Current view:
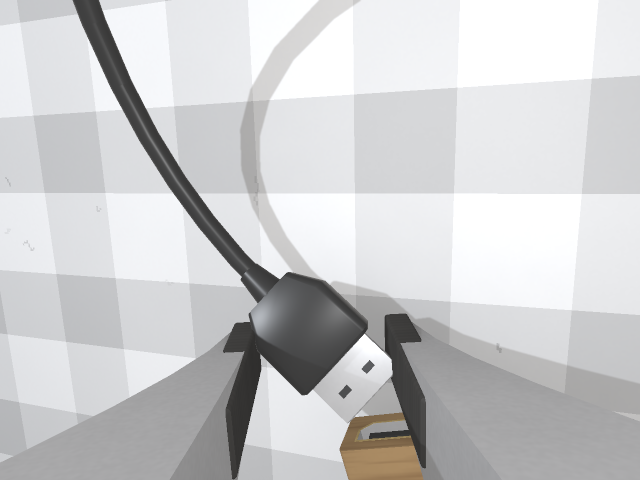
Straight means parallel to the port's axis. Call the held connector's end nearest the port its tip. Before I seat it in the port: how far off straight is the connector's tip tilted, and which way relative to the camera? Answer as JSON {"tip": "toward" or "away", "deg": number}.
{"tip": "toward", "deg": 14}
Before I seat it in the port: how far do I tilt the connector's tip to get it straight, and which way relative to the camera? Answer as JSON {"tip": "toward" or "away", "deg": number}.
{"tip": "away", "deg": 14}
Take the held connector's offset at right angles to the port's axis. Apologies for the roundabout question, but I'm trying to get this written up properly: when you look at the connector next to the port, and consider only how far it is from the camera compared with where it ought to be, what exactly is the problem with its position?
It's too far from the camera
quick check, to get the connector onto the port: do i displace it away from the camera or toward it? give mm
toward the camera, 1 mm
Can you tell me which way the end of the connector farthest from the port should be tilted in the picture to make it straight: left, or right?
Right
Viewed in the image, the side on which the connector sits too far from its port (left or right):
Left
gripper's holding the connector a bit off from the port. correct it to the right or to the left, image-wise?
to the right
